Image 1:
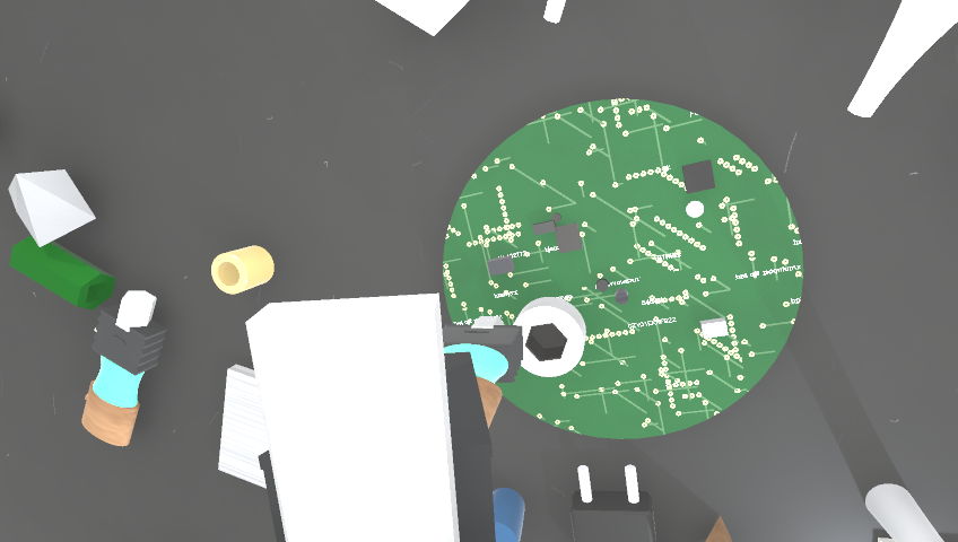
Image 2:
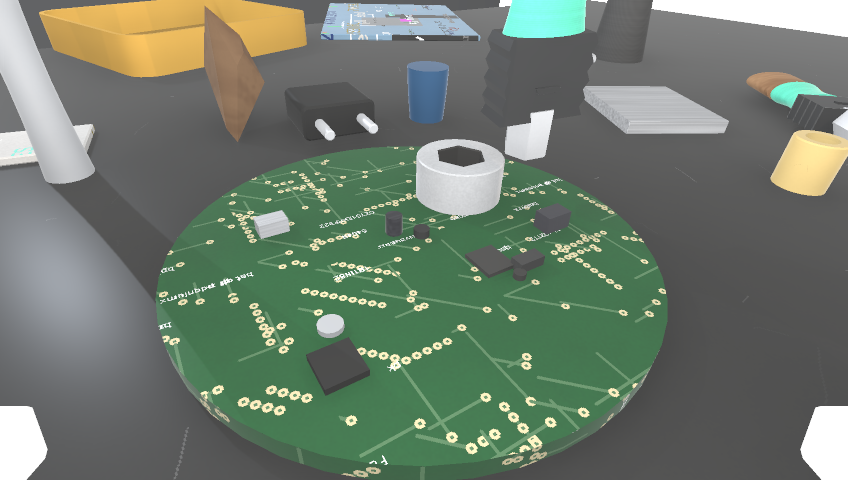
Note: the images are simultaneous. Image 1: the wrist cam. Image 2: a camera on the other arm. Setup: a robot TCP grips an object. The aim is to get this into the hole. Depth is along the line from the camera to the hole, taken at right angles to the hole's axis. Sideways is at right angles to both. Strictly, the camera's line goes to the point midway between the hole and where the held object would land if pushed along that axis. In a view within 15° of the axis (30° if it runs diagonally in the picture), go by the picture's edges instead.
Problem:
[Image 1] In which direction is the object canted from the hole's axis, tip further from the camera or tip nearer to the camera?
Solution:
further
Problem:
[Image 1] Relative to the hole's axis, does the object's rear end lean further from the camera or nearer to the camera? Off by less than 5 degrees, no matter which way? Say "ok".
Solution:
ok
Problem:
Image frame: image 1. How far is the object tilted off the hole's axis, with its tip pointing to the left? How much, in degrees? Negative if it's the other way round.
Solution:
1
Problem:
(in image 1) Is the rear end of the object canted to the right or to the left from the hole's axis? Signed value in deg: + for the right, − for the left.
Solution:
1
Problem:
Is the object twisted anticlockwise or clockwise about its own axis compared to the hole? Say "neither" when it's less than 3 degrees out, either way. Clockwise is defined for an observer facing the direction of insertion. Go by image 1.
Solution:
clockwise
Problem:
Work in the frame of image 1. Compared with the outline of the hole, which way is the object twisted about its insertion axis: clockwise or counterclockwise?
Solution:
It's twisted clockwise.
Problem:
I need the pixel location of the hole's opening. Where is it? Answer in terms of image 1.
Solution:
(546, 342)
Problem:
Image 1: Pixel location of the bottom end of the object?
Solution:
(490, 332)
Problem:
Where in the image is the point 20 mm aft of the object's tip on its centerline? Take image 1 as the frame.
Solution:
(479, 347)
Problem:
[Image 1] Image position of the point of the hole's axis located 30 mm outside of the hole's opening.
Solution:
(534, 374)
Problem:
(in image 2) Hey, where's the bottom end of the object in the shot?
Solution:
(524, 150)
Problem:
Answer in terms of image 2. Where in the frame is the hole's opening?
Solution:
(460, 155)
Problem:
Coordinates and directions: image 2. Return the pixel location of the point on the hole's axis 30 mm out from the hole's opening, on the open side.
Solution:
(469, 57)
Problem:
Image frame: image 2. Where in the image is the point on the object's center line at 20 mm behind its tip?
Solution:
(534, 90)
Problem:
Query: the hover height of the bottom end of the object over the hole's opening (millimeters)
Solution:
0.6
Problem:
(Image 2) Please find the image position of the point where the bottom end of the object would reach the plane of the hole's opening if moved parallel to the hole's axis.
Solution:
(523, 152)
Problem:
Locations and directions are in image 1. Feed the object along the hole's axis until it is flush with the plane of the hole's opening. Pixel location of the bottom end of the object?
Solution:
(490, 331)
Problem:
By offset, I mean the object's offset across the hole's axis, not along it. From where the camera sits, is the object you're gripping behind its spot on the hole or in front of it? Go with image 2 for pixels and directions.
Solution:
Behind
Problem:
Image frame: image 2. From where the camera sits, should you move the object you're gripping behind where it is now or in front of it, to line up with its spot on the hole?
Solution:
In front
